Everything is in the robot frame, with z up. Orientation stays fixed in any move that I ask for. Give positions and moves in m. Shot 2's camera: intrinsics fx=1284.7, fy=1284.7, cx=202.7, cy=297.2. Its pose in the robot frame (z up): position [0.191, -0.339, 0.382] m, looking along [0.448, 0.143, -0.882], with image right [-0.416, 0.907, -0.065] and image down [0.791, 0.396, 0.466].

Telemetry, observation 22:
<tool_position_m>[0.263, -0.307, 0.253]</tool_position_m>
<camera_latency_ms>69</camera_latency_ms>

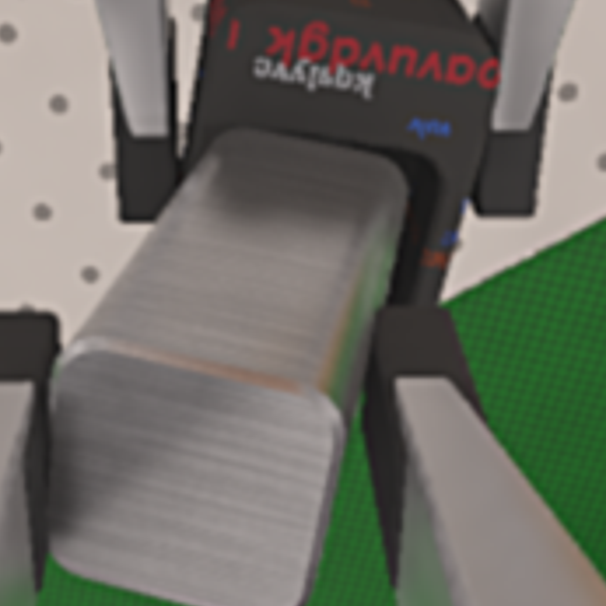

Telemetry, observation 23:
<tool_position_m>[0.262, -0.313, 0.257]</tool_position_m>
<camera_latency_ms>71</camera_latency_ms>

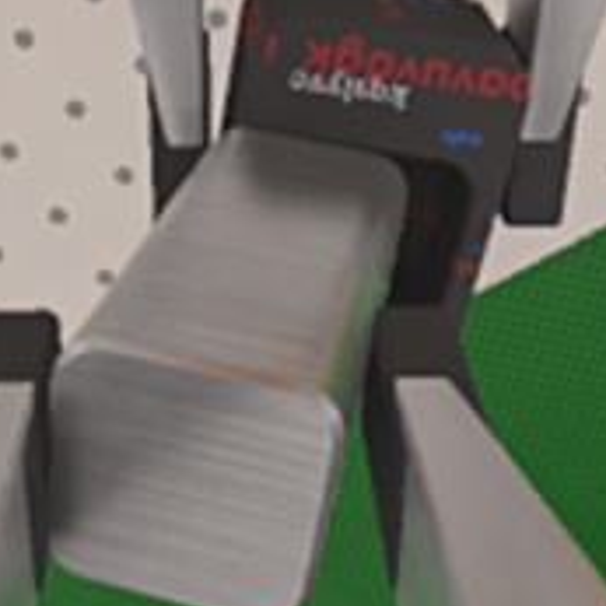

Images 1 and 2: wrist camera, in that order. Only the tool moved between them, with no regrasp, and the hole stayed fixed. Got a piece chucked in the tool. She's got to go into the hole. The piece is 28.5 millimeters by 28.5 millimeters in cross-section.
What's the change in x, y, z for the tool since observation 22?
[-0.001, -0.006, 0.004]
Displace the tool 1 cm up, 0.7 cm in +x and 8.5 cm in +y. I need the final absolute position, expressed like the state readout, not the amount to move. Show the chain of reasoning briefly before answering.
Now at [0.262, -0.313, 0.257]
Move by [0.007, 0.085, 0.010]
x: 0.262 + 0.007 = 0.269
y: -0.313 + 0.085 = -0.228
z: 0.257 + 0.010 = 0.267
Answer: [0.269, -0.228, 0.267]
